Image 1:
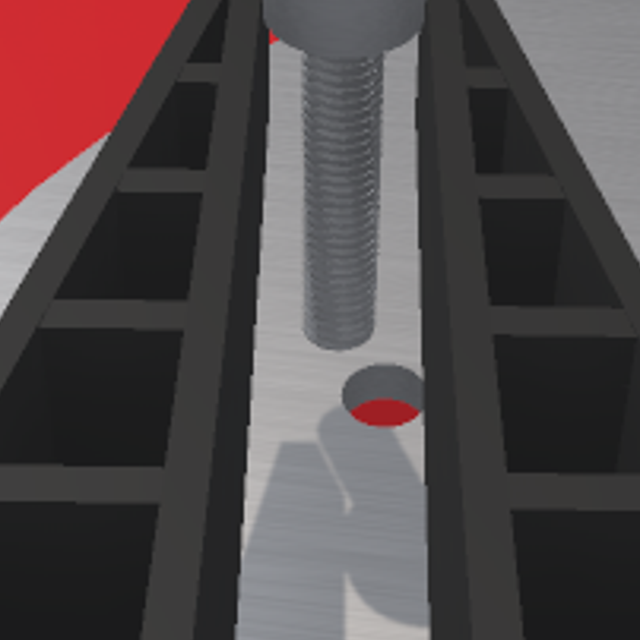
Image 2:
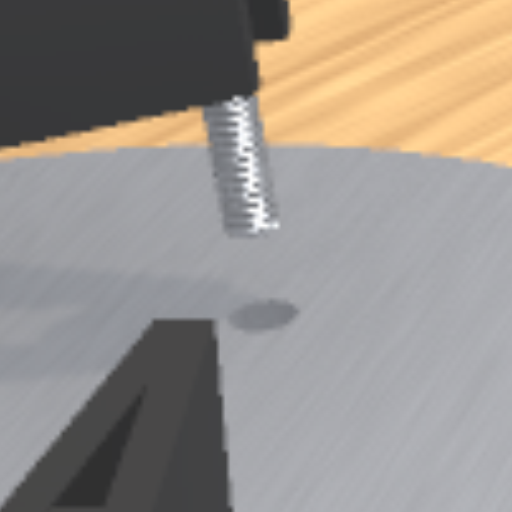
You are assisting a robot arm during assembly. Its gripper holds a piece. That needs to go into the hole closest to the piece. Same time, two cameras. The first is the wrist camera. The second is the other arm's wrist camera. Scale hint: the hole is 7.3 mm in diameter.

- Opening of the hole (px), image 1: (384, 394)
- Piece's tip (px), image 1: (338, 327)
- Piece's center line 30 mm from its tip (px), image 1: (343, 19)
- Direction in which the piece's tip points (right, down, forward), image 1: [-0.02, 0.80, 0.59]
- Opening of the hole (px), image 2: (263, 315)
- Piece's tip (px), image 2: (252, 226)
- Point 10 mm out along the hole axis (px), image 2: (248, 228)
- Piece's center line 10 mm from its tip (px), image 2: (236, 138)
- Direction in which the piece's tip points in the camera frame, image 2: [0.09, 0.83, 0.55]
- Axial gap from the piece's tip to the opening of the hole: 9 mm
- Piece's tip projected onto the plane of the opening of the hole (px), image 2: (265, 300)
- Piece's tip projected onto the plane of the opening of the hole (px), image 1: (340, 401)

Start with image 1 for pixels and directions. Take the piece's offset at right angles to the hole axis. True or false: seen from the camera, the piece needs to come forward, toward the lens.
False

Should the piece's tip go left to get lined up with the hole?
No

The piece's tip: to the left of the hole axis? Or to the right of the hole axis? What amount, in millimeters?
Left, 4 mm
